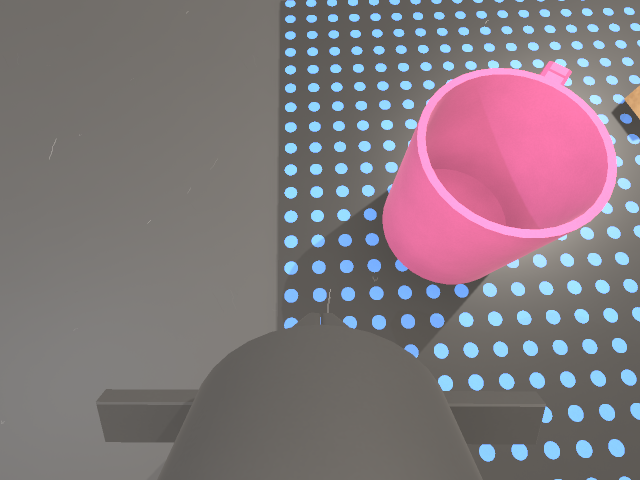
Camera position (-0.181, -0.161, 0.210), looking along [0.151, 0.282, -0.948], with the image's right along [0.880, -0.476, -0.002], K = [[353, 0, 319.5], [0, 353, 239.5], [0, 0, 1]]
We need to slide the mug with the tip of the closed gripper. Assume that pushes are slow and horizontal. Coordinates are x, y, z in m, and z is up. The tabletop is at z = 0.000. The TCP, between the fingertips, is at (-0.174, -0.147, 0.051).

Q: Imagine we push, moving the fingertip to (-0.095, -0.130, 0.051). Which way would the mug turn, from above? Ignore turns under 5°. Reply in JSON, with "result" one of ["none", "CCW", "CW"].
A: {"result": "none"}

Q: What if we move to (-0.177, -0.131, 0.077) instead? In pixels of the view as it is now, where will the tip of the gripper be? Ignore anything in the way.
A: (292, 279)

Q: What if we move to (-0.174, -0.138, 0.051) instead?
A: (311, 303)

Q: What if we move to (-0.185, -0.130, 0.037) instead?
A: (283, 304)

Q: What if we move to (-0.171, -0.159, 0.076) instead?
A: (342, 340)

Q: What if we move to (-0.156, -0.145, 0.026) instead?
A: (348, 305)

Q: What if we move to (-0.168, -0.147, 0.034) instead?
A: (331, 318)

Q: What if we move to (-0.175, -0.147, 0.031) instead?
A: (319, 325)
